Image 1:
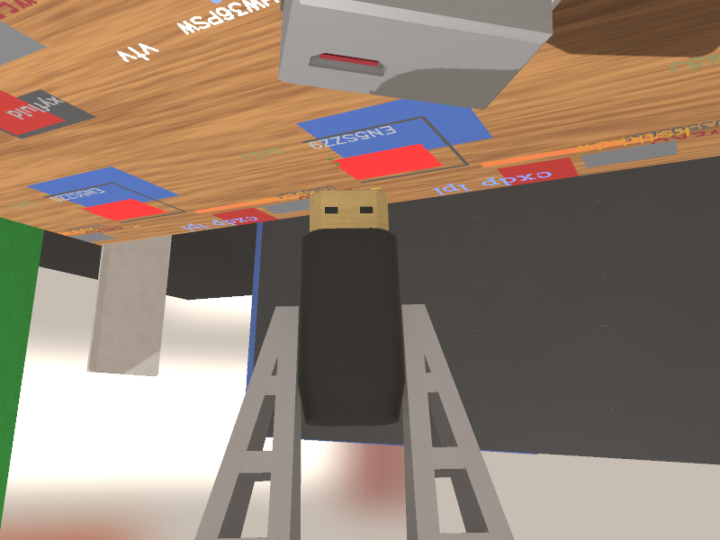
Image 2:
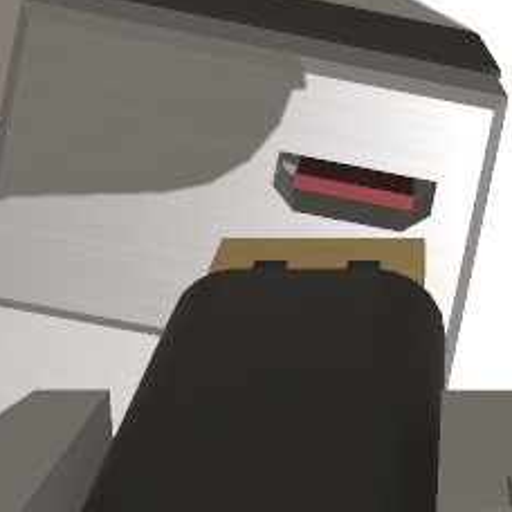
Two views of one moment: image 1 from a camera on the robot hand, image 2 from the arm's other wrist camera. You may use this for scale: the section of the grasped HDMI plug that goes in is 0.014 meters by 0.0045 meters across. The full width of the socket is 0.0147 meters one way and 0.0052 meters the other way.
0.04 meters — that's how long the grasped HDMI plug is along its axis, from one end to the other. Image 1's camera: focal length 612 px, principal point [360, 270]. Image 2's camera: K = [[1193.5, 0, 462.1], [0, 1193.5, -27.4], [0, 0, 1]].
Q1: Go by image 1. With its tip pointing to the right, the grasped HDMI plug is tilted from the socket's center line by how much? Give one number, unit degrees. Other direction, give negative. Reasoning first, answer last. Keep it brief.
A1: Tip at [348, 195]
30 mm back along its center line: [351, 356]
If it were straight, that would be at [342, 362]
The difference has a component of 7.6 px to the right
At about 6.01 px/mm, that's 7.6 / 6.01 = 1.3 mm
Its back end leans asin(1.3 / 30) = 2° that way, so its tip points to the left
Final answer: -2
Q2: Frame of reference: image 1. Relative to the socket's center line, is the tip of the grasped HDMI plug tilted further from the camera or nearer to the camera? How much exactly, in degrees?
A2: Further, 11°
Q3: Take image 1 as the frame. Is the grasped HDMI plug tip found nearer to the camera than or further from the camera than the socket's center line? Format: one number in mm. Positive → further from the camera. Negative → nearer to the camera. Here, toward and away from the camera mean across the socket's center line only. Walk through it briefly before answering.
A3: Image 1: tip at [348, 195], socket at [349, 64]
Image 2: tip at [324, 265], socket at [352, 194]
Let g be the gap along the axis, d the offset away from image 1's camera, and s the offset to the right in image 1
s ≈ 0.8 mm
In image 1 it looks 22.6 mm out along the axis: 0.86 g + 0.52 d = 22.6
In image 2 it looks 5.2 mm out along the axis: 0.23 g - 0.96 d + 0.17 s = 5.2
Solving: g = 25.7 mm, d = 0.9 mm
Final answer: 0.9
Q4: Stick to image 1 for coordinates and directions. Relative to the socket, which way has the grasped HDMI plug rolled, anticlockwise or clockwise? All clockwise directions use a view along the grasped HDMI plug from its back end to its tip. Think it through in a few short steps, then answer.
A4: Across its tip, its midline runs from [310, 195] to [387, 194]
Matched to the socket, that would run from [310, 191] to [386, 199]
So it's rolled about 12° anticlockwise
Final answer: Anticlockwise
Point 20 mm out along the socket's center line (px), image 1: [345, 163]
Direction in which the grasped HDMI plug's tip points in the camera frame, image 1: [-0.02, -0.92, 0.40]
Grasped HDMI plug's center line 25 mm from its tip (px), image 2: [268, 506]
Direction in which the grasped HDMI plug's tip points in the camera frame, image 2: [0.00, -0.24, 0.97]
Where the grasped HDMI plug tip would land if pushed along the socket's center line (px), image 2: [344, 183]
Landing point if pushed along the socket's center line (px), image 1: [353, 67]
